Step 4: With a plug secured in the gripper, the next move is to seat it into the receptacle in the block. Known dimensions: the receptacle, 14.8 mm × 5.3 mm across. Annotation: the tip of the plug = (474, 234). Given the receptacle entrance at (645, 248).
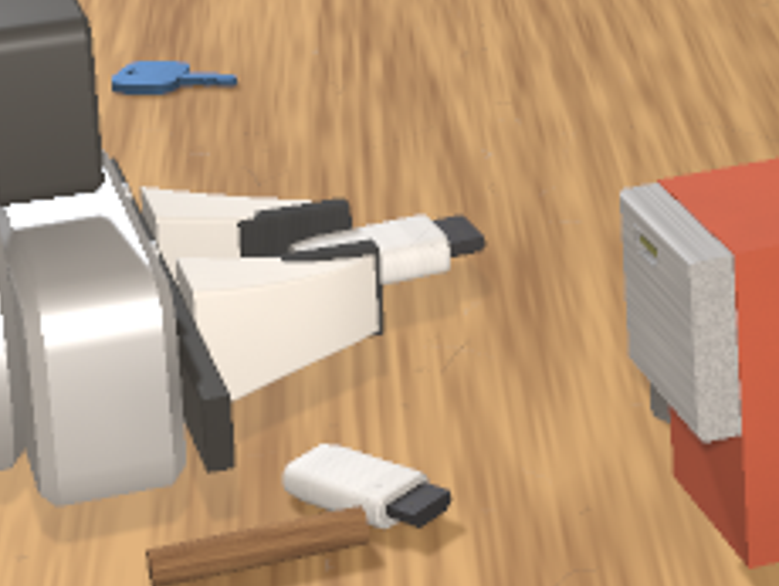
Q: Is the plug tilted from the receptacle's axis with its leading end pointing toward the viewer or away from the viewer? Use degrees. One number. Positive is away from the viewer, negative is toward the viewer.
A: 3
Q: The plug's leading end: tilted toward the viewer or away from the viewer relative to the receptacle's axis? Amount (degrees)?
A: 3° away
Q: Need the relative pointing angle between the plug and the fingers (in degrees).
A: 4
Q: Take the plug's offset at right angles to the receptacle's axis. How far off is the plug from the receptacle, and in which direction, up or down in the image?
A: 10 mm up
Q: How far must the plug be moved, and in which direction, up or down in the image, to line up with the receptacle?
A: 10 mm down
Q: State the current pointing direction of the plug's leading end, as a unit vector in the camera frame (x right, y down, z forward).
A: [0.93, -0.15, 0.34]
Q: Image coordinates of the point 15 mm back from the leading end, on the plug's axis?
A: (411, 247)
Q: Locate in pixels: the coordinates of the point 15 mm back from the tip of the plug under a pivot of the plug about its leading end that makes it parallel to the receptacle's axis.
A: (410, 245)
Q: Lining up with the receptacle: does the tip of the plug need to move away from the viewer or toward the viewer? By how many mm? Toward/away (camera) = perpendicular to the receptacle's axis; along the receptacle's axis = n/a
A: Hard to tell from this view: probably between 2 mm away and 13 mm away. I'd look again from closer, or from another side.
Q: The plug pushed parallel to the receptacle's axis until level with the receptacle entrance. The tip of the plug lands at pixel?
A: (644, 202)
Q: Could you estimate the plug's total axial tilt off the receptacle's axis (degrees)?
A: 3
